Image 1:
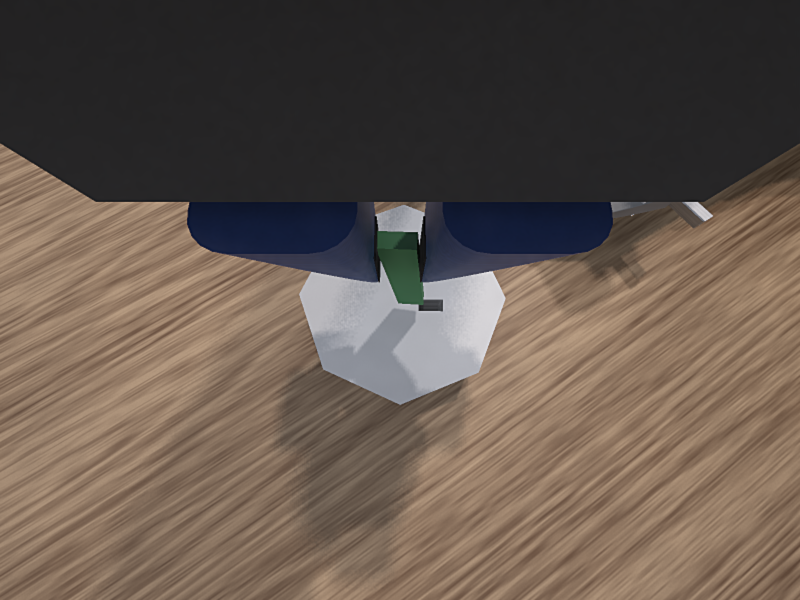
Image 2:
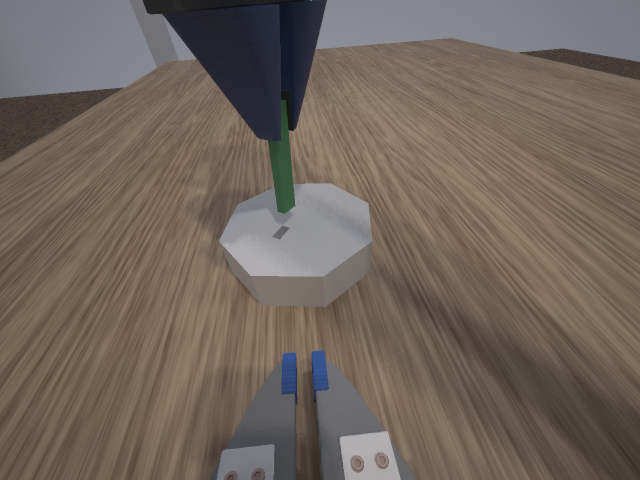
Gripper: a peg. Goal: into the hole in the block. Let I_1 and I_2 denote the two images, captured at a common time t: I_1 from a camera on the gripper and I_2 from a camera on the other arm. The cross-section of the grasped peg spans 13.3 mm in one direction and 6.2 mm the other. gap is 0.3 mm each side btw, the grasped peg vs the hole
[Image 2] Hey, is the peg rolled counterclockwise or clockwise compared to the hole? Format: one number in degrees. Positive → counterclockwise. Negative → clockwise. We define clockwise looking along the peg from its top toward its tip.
-4
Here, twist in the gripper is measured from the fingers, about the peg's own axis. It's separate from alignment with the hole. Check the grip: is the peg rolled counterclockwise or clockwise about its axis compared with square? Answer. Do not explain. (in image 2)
Clockwise
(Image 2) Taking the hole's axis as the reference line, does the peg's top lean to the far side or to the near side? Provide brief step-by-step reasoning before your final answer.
If it were straight, the peg would be seen about 55° from end-on
It's seen about 60° from end-on
Its top leans 60 - 55 = 5° to the far side, so its tip points to the near side
Final answer: Far side
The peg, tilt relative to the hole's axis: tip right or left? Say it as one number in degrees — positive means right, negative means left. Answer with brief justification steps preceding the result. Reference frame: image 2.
Tip at [286, 208]
30 mm back along its center line: [282, 169]
If it were straight, that would be at [279, 171]
The difference has a component of 2.7 px right
At about 1.52 px/mm, that's 2.7 / 1.52 = 1.8 mm
Its top leans asin(1.8 / 30) = 3° that way, so its tip points left
Final answer: -3
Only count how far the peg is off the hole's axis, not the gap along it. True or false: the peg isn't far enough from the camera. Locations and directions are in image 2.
False
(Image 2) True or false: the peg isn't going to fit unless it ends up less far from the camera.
True
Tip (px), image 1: [411, 298]
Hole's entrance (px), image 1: [430, 305]
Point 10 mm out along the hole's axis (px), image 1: [432, 300]
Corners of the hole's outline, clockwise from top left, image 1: [418, 299], [442, 299], [443, 311], [418, 310]
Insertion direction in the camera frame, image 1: [0.00, 0.26, 0.96]
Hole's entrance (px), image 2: [281, 232]
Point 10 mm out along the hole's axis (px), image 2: [278, 221]
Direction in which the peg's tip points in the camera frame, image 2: [0.01, 0.79, 0.61]
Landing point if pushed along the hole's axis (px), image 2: [289, 223]
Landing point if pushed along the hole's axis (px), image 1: [410, 304]
